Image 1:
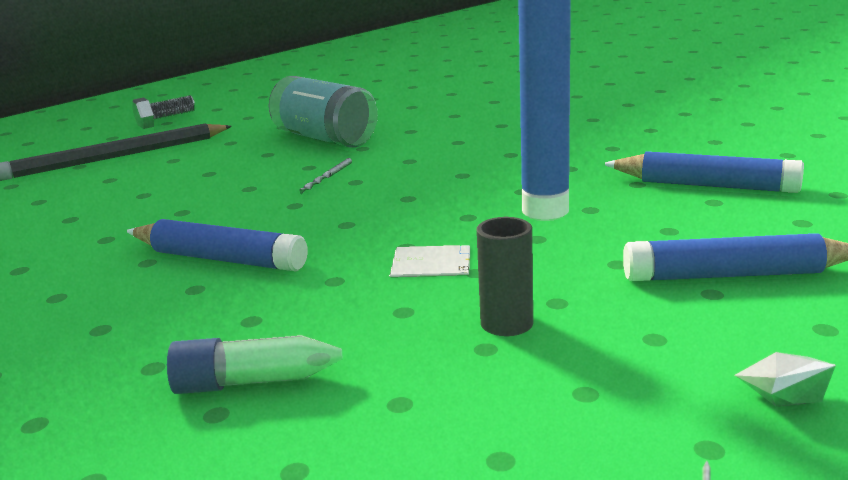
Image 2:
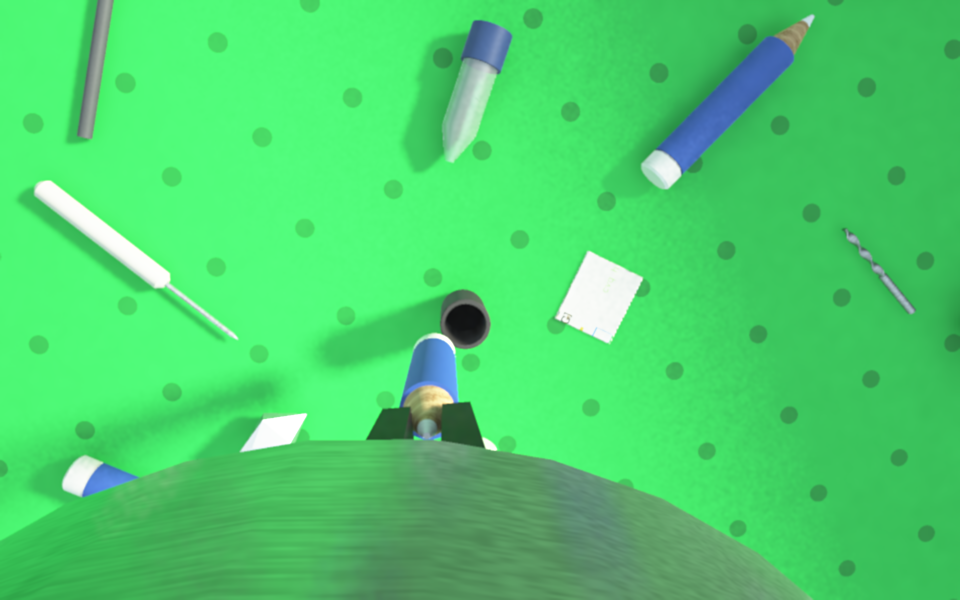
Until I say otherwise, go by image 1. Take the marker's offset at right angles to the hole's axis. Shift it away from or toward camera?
Away

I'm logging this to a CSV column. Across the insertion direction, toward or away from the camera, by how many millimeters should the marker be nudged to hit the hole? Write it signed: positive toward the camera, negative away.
-6

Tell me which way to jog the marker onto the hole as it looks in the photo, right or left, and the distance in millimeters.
Left, 14 millimeters

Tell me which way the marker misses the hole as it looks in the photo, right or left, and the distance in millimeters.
Right, 14 millimeters
